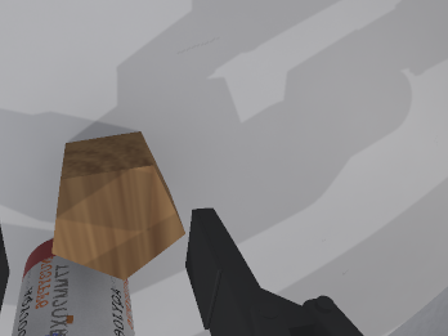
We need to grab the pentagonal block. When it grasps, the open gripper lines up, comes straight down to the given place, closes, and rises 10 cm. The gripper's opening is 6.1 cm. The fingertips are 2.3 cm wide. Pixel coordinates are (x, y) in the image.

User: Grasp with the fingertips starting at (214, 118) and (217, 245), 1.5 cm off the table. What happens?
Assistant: The fingers miss it, and close on air.
